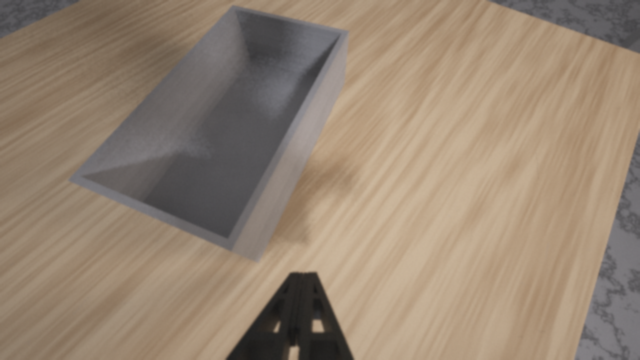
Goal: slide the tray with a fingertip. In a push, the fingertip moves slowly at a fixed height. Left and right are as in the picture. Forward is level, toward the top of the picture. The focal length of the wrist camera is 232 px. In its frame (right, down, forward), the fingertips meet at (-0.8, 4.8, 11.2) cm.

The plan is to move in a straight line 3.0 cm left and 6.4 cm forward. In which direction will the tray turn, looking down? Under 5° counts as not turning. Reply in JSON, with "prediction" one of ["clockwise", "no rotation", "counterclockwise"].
{"prediction": "clockwise"}

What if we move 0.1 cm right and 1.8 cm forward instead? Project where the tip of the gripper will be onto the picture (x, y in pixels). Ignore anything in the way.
(306, 241)
